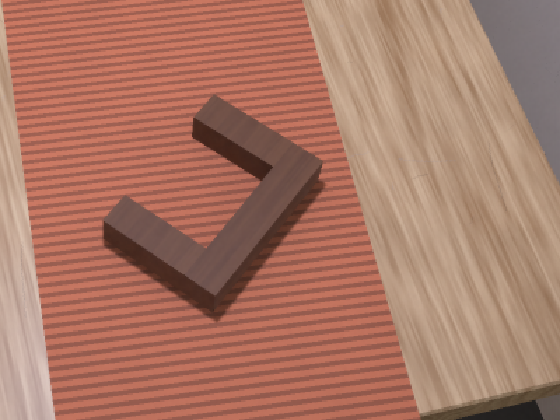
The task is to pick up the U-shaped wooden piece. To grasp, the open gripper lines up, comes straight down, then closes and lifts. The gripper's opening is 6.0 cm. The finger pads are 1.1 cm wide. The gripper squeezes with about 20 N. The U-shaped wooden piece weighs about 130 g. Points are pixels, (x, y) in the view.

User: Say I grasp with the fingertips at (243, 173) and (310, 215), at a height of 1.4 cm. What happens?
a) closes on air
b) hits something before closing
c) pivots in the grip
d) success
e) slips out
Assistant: d
